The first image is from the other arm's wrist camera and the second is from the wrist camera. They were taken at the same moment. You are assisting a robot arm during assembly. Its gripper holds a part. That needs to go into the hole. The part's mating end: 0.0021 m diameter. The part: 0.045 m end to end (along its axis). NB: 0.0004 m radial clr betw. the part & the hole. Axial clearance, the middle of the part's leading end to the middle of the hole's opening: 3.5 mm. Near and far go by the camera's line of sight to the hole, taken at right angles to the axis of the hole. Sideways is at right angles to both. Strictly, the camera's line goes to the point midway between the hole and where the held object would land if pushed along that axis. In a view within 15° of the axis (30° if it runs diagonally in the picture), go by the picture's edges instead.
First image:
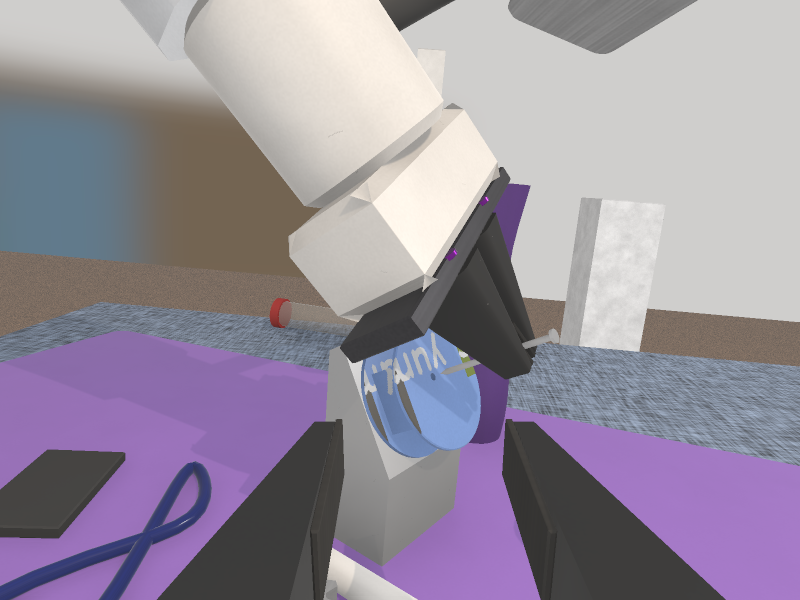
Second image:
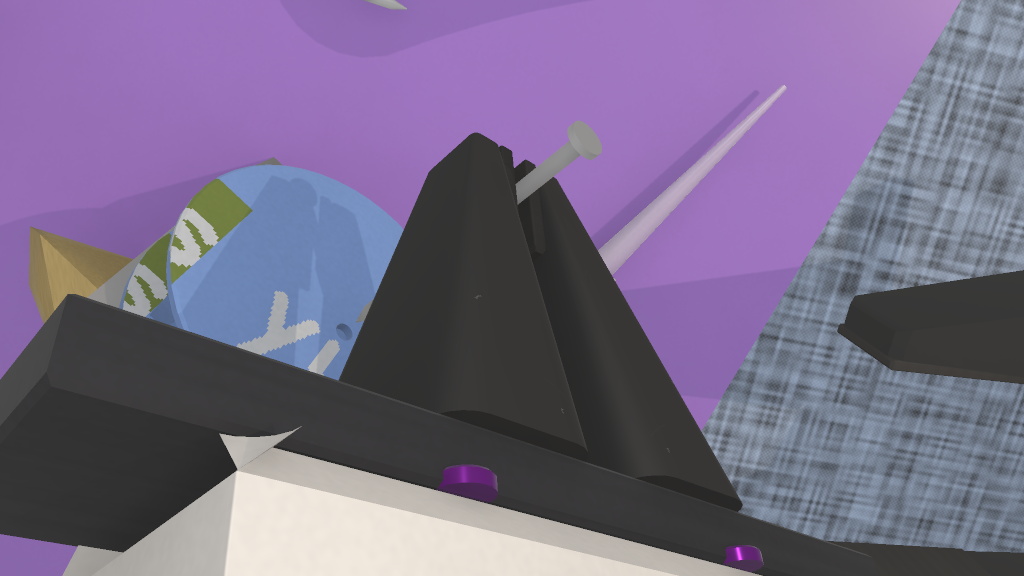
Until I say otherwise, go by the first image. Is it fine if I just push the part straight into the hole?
Yes. It's lined up and straight, so guide it straight in.
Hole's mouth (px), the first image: [433, 376]
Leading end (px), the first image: [440, 373]
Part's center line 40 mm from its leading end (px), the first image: [539, 340]
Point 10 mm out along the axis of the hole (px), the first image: [455, 369]
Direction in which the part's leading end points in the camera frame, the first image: [-0.72, 0.34, 0.60]
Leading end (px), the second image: [357, 321]
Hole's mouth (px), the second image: [344, 332]
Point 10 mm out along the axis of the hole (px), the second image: [384, 299]
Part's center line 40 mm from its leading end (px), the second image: [554, 164]
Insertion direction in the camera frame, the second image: [-0.67, 0.47, 0.58]
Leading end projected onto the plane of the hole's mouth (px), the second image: [343, 332]
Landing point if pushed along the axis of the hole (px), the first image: [433, 376]
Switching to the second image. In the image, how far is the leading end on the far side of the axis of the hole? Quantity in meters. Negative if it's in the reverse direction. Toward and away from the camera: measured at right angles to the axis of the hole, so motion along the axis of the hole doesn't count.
-0.0002
